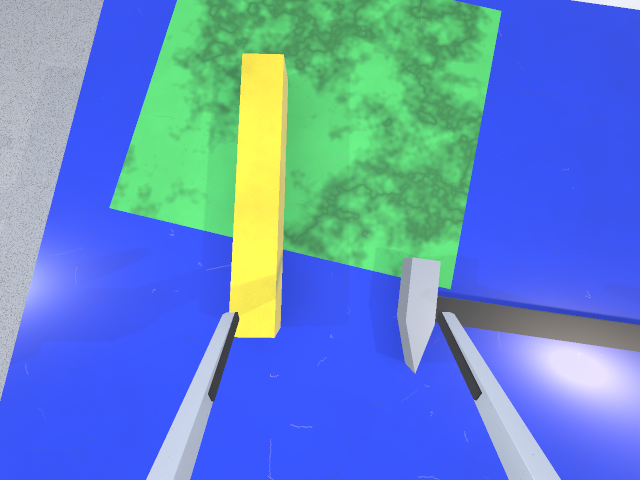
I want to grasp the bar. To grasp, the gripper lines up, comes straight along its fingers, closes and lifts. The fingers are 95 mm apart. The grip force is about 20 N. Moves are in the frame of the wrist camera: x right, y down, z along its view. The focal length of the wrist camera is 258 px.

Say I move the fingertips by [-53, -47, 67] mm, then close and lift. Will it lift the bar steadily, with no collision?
Yes

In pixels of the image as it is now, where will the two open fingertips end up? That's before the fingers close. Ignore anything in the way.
[194, 224] and [323, 225]

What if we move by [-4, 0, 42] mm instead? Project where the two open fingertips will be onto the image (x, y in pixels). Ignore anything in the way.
[253, 295] and [401, 295]

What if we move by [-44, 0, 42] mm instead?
[191, 295] and [339, 295]

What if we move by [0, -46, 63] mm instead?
[266, 226] and [397, 226]
